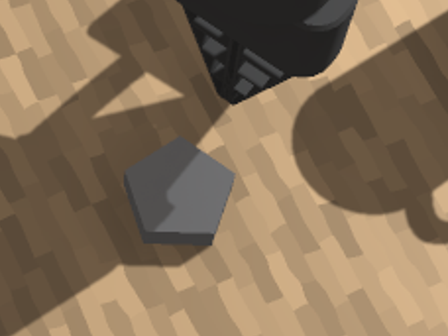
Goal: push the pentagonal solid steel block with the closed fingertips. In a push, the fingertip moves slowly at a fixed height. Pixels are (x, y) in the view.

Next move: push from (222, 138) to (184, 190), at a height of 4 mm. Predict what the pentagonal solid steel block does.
It slides along with almost no turn.

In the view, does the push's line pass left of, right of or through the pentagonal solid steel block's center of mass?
Through it
